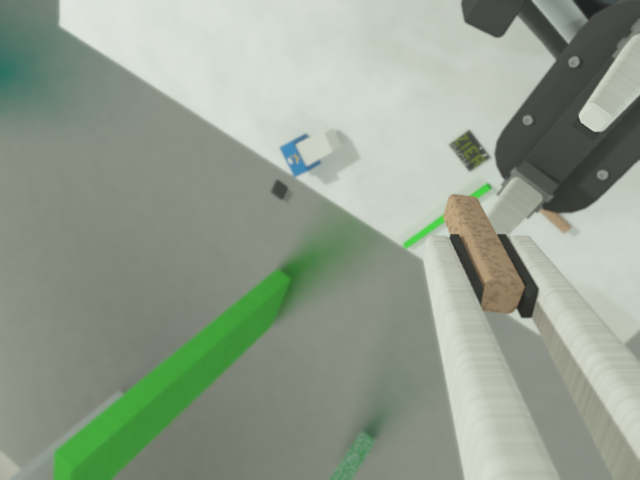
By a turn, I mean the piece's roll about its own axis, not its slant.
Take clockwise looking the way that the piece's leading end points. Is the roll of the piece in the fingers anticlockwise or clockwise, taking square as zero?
Clockwise
